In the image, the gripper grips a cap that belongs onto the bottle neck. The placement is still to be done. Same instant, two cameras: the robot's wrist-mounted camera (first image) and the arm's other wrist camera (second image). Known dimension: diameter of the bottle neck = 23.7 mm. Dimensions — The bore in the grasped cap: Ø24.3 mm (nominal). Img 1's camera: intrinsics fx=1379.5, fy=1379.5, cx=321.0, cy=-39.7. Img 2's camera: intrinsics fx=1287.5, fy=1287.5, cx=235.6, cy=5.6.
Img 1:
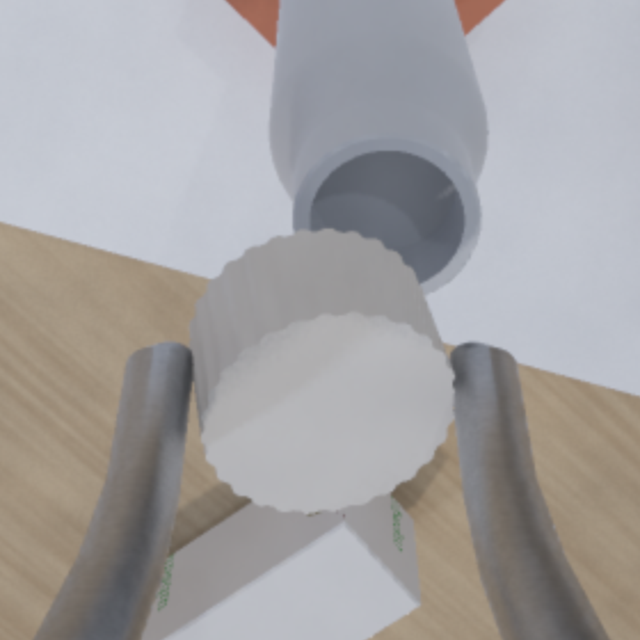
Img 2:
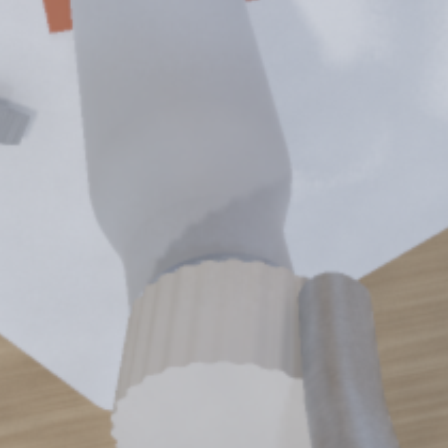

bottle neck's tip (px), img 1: (387, 222)
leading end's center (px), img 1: (308, 327)
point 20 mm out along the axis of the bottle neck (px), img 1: (395, 305)
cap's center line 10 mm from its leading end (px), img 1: (323, 387)
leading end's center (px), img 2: (240, 335)
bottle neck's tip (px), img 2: (216, 315)
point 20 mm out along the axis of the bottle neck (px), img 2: (240, 438)
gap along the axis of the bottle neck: 13.6 mm
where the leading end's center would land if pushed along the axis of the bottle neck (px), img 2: (223, 255)
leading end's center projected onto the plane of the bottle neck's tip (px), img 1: (309, 269)

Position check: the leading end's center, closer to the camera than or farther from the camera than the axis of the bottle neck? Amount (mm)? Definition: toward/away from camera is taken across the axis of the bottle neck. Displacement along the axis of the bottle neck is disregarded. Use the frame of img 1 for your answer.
farther, 6.2 mm

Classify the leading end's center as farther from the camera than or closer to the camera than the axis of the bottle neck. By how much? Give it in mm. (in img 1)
farther, 6.2 mm

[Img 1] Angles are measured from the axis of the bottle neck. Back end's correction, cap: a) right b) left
b

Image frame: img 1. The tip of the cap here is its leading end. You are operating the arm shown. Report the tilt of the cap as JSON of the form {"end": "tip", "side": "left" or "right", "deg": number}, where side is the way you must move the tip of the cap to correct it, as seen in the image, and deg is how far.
{"end": "tip", "side": "right", "deg": 10}

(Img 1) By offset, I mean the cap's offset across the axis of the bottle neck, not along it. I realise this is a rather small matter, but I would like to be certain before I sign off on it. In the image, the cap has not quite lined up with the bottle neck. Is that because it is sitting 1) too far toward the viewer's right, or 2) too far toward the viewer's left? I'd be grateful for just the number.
2

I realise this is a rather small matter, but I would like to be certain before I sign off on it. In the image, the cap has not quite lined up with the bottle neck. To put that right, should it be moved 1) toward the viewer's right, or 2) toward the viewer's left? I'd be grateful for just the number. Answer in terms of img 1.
1

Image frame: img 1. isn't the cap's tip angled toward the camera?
yes

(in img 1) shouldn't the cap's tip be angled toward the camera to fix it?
no

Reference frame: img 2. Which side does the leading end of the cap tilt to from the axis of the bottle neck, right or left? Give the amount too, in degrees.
right, 14 deg
